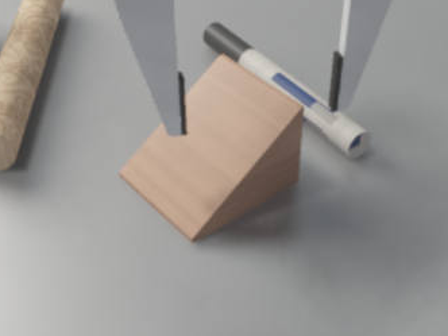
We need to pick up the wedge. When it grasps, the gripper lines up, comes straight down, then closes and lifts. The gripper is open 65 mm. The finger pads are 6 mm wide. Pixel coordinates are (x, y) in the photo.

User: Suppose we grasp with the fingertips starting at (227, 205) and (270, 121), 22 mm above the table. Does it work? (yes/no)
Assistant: no
